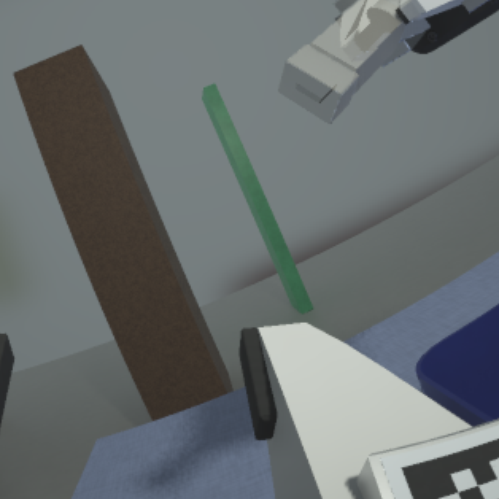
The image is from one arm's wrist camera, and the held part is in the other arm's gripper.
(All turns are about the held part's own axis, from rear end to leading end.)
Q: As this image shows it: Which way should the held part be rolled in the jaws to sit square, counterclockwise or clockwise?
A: Clockwise

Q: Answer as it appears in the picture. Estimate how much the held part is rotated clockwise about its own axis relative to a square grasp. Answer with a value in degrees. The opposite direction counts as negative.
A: -29.3
